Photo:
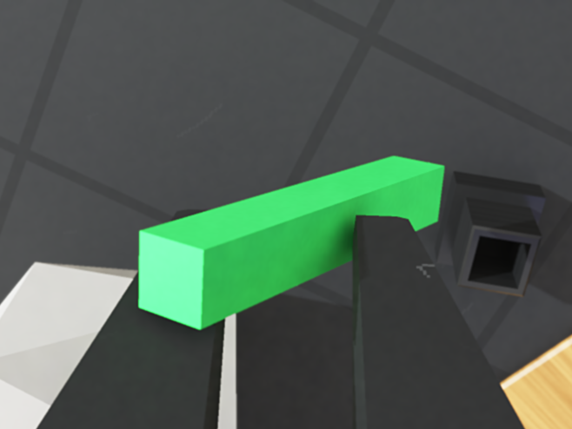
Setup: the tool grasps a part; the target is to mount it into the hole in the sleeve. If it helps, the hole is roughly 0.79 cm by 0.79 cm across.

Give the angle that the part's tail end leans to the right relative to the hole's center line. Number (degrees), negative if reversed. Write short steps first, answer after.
Tip at [415, 188]
30 mm back along its center line: [284, 236]
If it were straight, that would be at [428, 298]
The difference has a component of 127.5 px to the left
At about 9.71 px/mm, that's 127.5 / 9.71 = 13.1 mm
Its tail end leans asin(13.1 / 30) = 26° that way, so its tip points to the right
=> -26

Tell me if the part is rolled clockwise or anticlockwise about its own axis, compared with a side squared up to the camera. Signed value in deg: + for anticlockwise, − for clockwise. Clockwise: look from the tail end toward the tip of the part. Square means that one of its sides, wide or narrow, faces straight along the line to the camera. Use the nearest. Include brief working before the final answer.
Across its tip, its midline runs from [412, 215] to [418, 161]
Square to the camera, that would run from [425, 214] to [405, 162]
So it's rolled about 30° clockwise
=> -30

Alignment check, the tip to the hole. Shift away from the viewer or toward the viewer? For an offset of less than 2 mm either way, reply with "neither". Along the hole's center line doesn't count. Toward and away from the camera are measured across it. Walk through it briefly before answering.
Tip at [415, 188], hole at [499, 262]
Gap along the axis ≈ 13.7 mm
Pushed straight in, it lands at [411, 153]
Its miss has a component of 125.2 px toward the viewer
Scale that way ≈ 6.14 px/mm
Offset = 125.2 / 6.14 = 20.4 mm
=> away

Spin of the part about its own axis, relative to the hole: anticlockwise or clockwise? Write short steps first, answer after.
Across its tip, its midline runs from [412, 215] to [418, 161]
Matched to the hole, that would run from [409, 214] to [421, 161]
So it's rolled about 7° anticlockwise
=> anticlockwise

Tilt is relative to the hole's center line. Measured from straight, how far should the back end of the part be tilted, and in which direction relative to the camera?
18°, away from the camera

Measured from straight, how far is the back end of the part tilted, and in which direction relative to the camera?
18°, toward the camera
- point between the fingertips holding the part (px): [292, 223]
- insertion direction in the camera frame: [0.09, -0.44, 0.89]
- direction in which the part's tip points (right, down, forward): [0.57, -0.23, 0.78]
